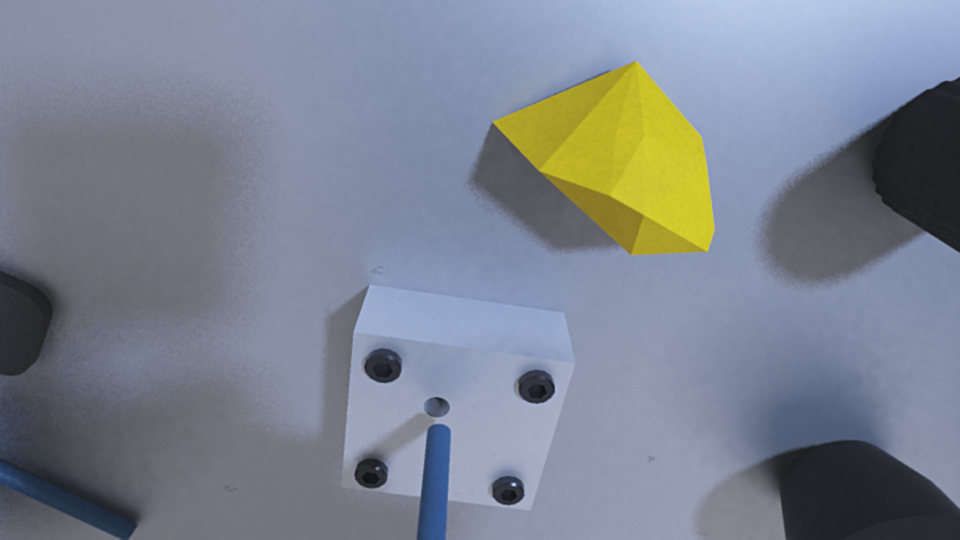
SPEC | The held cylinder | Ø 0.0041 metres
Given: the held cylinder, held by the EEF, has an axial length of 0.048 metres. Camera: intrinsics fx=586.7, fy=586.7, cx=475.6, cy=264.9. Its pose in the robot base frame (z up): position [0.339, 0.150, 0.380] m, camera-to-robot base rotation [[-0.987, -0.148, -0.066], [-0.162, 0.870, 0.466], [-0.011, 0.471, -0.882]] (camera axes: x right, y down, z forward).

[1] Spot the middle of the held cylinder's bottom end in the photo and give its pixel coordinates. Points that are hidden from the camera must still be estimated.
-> (439, 432)
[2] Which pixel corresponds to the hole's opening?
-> (436, 407)
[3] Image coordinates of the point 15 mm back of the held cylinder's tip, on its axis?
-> (433, 509)
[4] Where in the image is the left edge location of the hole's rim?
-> (423, 406)
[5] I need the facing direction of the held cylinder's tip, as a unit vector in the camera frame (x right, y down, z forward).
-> [0.00, -0.50, 0.87]
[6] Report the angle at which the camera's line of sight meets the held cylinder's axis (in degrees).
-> 46°
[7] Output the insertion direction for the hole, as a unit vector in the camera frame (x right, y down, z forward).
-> [0.01, -0.47, 0.88]
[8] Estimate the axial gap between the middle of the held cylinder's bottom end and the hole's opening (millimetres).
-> 5.6 mm
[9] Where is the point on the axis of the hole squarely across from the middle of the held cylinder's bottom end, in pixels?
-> (434, 430)
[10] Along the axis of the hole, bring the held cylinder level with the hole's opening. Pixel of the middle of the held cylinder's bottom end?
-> (441, 409)
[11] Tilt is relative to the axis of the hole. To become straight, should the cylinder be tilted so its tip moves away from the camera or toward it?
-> It should be tilted so its tip moves away from the camera.
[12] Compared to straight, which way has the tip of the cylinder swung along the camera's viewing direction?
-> Toward the camera
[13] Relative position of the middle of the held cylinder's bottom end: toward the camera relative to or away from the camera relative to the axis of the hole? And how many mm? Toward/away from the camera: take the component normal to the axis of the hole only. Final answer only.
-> Away, 0.5 mm
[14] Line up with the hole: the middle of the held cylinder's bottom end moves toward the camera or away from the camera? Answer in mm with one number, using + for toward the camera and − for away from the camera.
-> +0.5
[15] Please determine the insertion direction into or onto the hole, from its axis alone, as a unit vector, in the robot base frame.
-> [0.00, 0.00, -1.00]
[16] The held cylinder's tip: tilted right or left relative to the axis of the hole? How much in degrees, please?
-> Left, 1°
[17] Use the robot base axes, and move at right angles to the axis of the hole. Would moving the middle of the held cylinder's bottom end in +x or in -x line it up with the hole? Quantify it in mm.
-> +x, 0.9 mm
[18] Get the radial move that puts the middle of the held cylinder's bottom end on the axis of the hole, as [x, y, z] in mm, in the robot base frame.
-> [0.9, -0.4, 0.0]
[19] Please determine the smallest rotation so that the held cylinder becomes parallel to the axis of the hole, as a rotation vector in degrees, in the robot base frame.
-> [2, 1, 0]
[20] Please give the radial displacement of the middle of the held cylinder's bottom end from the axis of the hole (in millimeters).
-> 1.0 mm
